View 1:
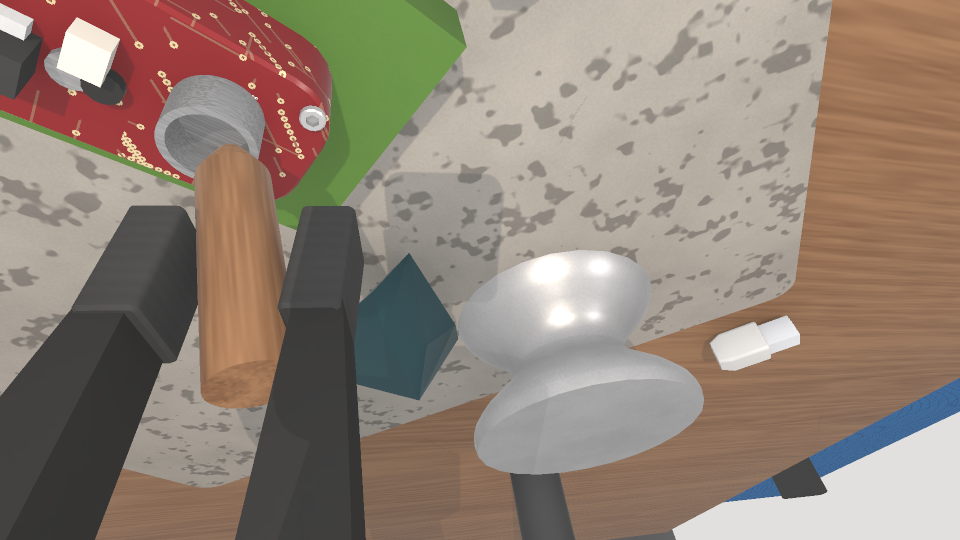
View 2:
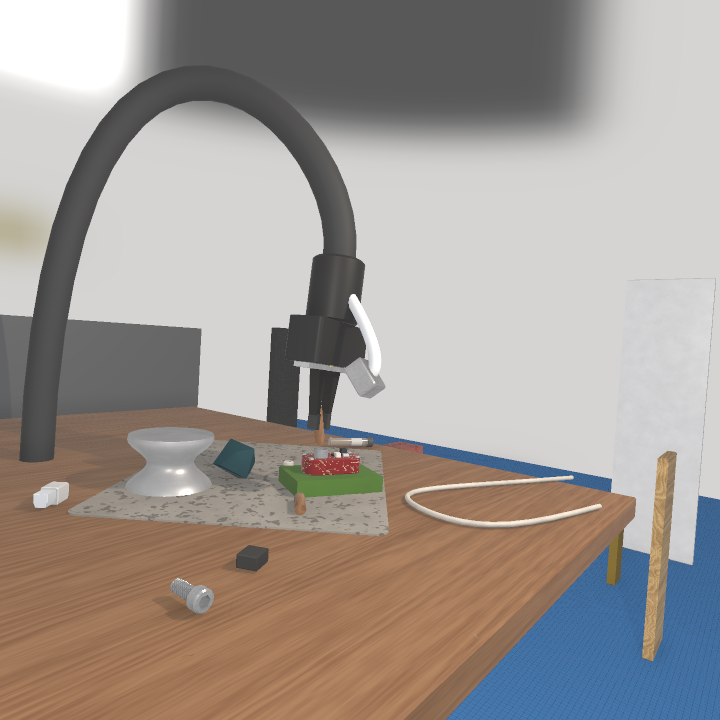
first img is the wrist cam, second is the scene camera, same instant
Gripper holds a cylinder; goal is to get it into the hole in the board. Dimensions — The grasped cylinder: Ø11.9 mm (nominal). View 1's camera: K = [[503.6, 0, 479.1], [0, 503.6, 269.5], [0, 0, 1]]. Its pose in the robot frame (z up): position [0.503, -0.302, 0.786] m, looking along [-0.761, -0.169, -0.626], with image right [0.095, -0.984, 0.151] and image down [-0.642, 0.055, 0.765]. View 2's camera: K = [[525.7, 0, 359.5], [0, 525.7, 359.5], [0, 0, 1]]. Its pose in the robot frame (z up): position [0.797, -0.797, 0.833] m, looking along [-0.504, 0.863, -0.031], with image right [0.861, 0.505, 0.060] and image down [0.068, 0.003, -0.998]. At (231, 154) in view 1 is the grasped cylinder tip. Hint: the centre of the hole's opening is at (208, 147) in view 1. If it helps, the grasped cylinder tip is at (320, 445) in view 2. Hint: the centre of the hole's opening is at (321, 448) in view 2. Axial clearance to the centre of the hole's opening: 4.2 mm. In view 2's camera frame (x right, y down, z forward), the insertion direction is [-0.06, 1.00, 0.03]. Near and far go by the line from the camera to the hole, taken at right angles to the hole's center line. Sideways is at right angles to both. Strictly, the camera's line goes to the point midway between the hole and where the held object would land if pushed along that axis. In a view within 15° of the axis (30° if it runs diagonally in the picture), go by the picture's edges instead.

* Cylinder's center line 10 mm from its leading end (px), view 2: (319, 437)
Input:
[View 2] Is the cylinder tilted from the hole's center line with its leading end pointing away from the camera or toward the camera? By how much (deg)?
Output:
8 degrees away
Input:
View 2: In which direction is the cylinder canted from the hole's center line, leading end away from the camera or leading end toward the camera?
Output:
Away
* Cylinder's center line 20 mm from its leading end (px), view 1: (239, 234)
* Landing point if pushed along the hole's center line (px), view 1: (234, 140)
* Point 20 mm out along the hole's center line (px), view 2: (322, 432)
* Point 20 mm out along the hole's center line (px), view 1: (185, 224)
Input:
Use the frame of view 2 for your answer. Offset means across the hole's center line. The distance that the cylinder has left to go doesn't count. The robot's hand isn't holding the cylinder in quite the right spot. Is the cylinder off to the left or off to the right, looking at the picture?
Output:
It's off to the left.
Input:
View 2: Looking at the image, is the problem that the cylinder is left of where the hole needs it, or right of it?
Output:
It's left of it.
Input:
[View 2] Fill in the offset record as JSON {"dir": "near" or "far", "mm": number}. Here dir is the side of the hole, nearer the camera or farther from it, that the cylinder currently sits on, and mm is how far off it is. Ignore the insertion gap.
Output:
{"dir": "near", "mm": 5.1}
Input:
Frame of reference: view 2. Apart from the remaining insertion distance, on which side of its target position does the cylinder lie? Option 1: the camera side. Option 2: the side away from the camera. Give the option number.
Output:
1
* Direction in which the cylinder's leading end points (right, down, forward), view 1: [-0.34, -0.76, 0.56]
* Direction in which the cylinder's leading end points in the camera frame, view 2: [0.07, 0.98, 0.18]
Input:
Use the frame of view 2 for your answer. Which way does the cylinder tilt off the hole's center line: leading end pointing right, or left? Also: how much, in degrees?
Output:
8 degrees right
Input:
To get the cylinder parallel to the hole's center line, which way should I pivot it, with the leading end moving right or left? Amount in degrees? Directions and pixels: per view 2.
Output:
8 degrees left
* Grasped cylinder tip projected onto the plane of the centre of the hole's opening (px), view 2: (319, 449)
